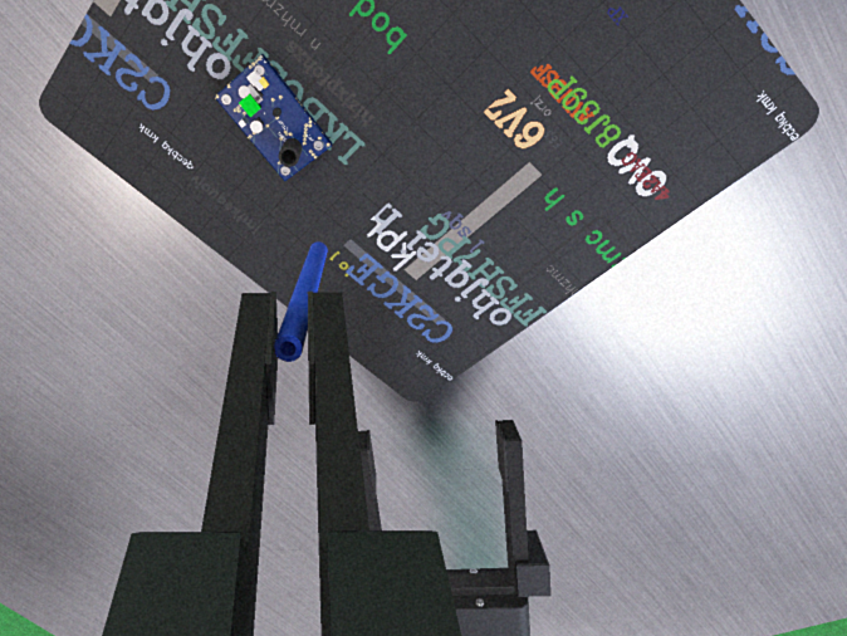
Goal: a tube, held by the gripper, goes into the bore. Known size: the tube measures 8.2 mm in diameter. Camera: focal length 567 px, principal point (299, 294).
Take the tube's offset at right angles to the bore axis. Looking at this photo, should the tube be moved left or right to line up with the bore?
It should be moved left.
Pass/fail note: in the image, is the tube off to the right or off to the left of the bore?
Off to the right
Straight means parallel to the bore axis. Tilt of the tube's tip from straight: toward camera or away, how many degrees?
Away, 13°
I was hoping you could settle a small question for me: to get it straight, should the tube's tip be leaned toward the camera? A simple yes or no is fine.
Yes
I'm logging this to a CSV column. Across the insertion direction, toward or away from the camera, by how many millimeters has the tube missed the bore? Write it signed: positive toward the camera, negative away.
-12
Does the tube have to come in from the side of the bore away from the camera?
Yes
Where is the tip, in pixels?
(318, 250)
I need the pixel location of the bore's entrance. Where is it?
(288, 157)
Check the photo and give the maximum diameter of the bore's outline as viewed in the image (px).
15
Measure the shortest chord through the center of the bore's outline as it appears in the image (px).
15
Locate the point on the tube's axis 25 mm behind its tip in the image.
(314, 264)
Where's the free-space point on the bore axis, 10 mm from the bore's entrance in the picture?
(286, 162)
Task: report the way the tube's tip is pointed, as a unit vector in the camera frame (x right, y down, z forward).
[0.11, -0.31, 0.94]
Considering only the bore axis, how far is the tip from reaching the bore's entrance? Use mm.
76 mm
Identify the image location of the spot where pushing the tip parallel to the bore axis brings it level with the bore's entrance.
(330, 190)
